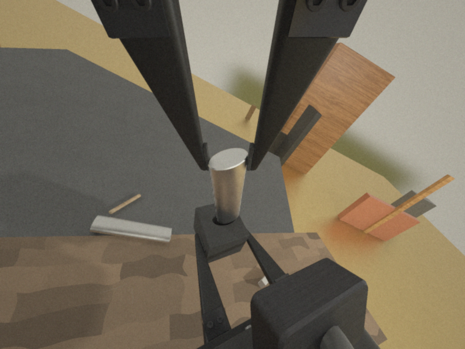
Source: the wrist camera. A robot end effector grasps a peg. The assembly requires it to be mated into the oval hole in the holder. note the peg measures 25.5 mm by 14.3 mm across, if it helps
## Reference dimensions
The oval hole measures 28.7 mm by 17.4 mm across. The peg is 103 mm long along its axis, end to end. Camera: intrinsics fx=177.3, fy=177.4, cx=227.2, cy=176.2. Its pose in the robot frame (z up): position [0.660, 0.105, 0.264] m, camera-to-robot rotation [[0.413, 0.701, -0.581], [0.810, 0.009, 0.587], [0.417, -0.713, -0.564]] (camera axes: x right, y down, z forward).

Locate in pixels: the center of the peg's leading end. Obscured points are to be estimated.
(228, 216)
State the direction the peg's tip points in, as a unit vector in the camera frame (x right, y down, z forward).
[0.00, 0.52, 0.85]
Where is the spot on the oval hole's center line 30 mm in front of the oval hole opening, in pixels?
(229, 202)
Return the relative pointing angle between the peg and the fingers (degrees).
0
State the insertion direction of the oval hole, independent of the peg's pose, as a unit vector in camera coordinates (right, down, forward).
[-0.19, 0.69, 0.70]
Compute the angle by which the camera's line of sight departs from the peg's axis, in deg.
19
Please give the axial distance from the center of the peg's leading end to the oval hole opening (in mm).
5
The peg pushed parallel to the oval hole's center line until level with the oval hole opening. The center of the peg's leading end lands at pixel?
(227, 218)
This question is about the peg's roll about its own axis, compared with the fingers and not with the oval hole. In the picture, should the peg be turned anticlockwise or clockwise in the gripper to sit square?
clockwise
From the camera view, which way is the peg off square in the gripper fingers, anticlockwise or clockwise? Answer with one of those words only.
anticlockwise
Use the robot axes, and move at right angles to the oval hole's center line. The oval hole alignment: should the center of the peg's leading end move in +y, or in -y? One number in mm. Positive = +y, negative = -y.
-3
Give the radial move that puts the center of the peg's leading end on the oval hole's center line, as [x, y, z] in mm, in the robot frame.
[-2.0, -2.6, -0.7]
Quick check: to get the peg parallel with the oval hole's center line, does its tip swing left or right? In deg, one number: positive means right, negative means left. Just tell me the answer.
-7
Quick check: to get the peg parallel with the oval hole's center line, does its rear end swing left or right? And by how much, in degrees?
7° right
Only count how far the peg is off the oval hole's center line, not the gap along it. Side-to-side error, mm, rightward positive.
3 mm
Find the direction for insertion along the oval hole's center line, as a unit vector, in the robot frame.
[0.00, 0.27, -0.96]
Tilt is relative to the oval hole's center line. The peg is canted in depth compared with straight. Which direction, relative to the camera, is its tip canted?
Away from the camera
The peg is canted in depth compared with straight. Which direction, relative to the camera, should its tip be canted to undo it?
Toward the camera
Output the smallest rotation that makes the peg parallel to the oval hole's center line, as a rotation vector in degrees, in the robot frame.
[-15, -7, -2]
